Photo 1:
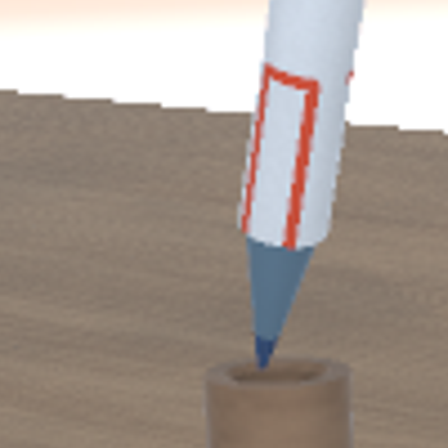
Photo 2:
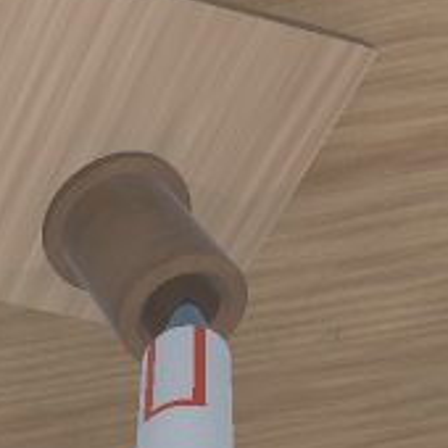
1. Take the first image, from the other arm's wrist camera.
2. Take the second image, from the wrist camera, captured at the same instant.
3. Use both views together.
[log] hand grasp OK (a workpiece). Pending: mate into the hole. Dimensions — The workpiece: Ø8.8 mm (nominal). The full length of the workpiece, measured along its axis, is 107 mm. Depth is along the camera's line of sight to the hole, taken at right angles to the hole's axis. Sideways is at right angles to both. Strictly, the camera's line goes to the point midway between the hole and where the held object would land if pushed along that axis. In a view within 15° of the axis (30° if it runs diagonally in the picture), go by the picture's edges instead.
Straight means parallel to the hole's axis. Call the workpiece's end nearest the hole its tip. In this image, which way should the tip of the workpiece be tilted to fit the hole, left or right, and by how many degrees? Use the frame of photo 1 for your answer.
Right, 9.8 degrees
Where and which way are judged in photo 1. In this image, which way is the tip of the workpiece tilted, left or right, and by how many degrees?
Left, 9.8 degrees
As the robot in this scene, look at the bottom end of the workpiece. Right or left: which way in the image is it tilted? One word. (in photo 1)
left
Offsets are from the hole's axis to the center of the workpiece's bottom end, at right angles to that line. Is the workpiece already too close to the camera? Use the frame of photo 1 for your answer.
Yes
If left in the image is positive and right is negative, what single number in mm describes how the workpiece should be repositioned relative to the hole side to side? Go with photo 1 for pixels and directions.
-1 mm
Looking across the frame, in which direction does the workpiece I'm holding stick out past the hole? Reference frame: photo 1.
To the left.
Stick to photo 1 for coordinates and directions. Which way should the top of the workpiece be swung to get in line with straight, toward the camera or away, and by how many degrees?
Away from the camera, 18.6°
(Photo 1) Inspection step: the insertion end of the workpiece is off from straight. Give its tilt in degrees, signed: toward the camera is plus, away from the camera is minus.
-18.6°
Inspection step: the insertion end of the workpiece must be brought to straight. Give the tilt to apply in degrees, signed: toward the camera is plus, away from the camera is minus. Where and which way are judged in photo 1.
18.6°
